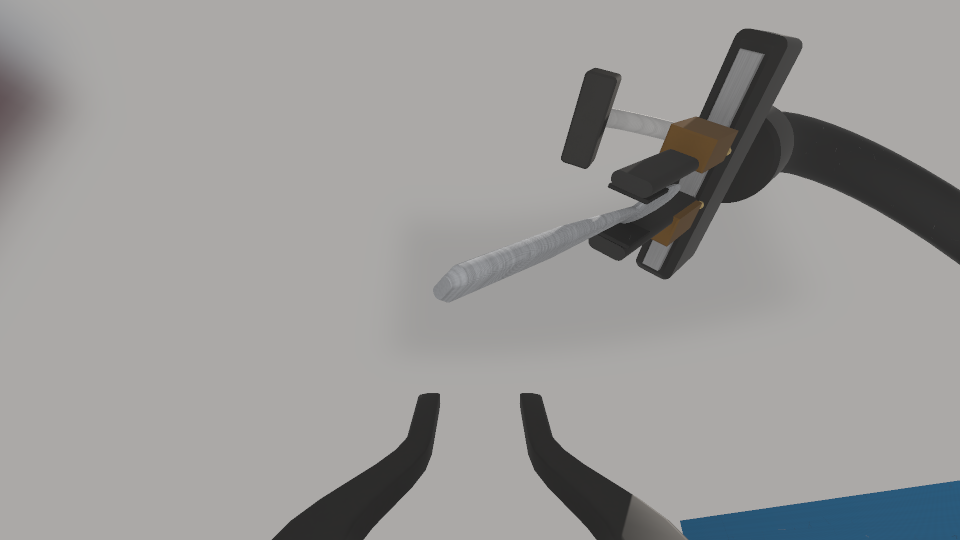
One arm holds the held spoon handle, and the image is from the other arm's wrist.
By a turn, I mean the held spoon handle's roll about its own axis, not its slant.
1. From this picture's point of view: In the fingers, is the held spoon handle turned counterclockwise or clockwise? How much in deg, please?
28° clockwise
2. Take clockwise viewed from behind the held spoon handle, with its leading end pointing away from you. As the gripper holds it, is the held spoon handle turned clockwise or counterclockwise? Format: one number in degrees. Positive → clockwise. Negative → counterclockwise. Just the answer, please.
-28
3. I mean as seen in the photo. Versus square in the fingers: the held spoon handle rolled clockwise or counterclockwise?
Clockwise
